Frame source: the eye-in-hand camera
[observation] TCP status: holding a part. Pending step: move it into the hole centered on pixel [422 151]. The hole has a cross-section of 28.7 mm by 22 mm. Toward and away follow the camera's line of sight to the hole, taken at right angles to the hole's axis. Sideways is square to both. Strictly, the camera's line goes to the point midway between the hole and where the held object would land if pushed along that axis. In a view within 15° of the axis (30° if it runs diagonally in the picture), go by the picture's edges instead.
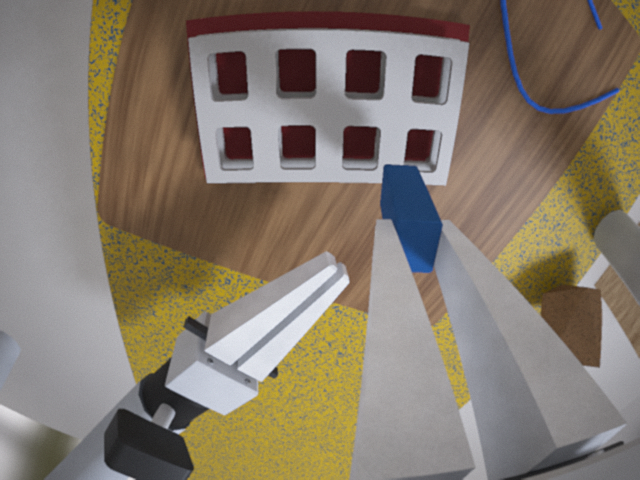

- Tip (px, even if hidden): [398, 186]
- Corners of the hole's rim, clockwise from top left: [407, 128], [443, 130], [435, 173], [402, 171]
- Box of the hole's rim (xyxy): [402, 128, 443, 173]
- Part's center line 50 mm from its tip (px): [413, 238]
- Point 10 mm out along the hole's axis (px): [426, 158]
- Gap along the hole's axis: 30.2 mm
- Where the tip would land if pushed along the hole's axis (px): [389, 162]
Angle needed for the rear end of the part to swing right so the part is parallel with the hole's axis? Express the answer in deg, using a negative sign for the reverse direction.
2
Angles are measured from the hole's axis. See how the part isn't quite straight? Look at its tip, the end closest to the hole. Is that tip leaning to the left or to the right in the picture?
Right
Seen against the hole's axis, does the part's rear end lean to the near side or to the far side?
Near side
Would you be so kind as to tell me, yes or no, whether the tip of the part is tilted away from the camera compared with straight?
Yes
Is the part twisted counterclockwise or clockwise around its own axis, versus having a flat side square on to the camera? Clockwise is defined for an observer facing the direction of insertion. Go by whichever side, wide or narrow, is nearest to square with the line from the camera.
Clockwise
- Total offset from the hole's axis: 21.6 mm
